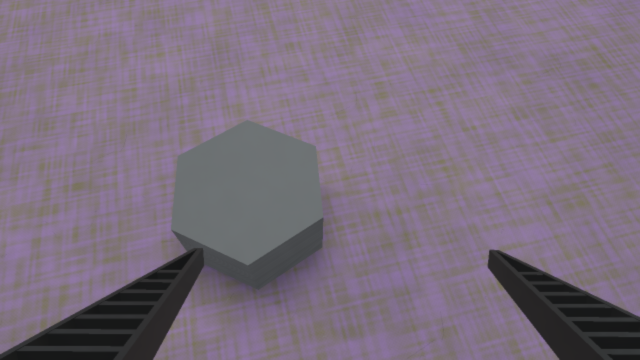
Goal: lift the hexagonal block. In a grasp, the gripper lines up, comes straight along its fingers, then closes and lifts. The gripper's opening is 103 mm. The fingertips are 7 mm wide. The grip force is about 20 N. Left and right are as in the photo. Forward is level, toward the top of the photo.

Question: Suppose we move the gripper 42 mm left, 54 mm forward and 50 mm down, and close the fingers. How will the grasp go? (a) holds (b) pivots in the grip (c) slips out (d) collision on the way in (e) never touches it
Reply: a

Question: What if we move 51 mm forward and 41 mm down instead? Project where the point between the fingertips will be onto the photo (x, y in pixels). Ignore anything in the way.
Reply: (338, 189)

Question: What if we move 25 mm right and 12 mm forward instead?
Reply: (411, 228)

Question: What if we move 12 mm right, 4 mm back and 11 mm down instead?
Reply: (375, 277)

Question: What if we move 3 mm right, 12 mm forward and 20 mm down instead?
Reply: (349, 247)

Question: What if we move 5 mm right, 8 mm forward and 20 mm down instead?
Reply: (354, 256)

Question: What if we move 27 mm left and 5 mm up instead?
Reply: (271, 252)

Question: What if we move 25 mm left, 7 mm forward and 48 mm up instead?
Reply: (262, 170)

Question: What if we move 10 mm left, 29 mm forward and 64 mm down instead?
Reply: (317, 247)
